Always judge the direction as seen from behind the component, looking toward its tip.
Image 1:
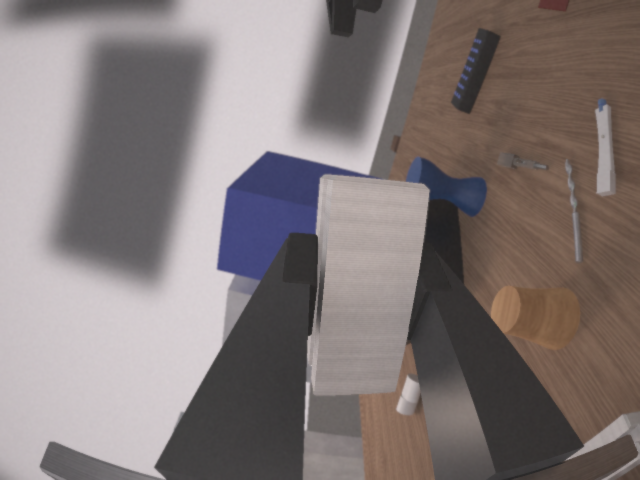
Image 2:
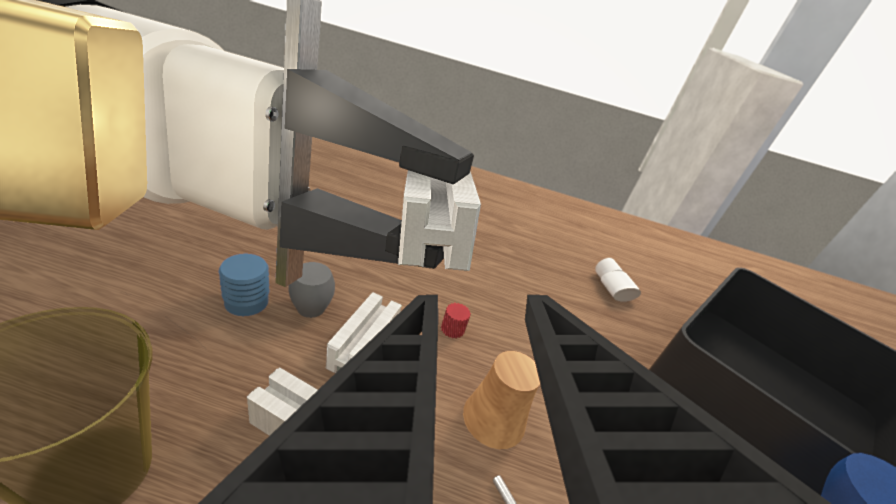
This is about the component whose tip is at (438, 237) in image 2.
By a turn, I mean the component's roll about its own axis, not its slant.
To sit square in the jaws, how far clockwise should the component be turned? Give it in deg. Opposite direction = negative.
-5
